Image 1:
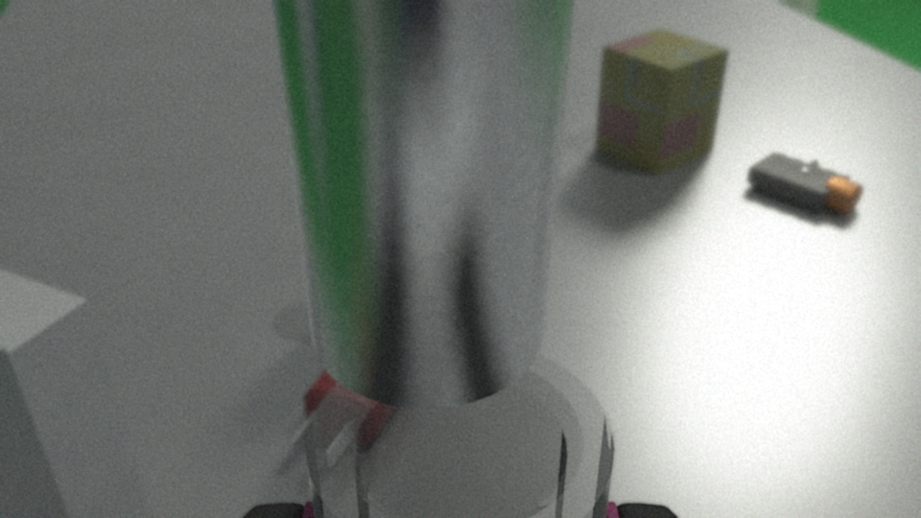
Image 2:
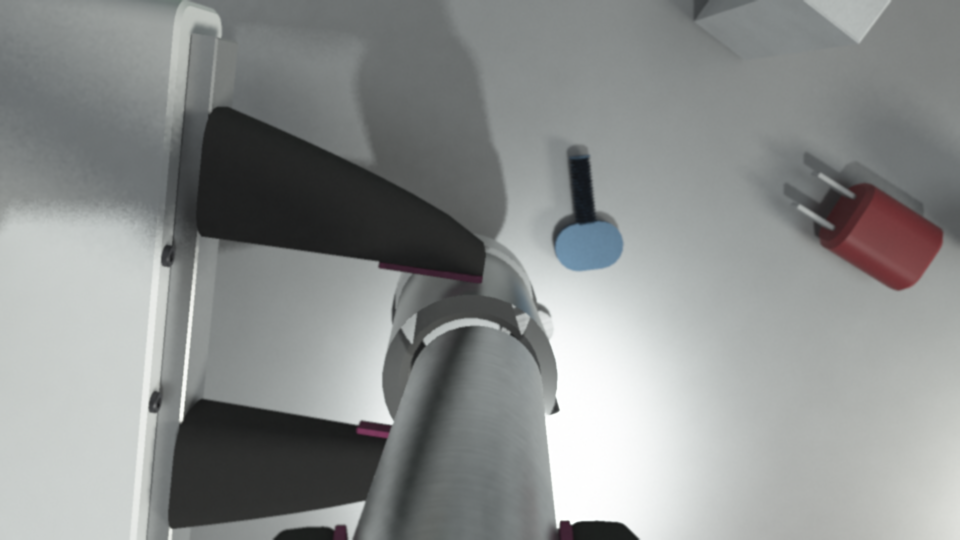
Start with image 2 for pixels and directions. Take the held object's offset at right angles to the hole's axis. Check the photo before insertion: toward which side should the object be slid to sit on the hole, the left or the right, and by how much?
The left, 1.0 mm
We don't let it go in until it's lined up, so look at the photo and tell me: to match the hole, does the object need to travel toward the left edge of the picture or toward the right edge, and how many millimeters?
Toward the left edge, 1.0 mm
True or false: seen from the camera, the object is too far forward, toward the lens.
True
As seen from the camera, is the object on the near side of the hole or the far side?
near
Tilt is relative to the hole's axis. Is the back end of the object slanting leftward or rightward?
It slants leftward.
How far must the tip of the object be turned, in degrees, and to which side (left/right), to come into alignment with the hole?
4 degrees, left
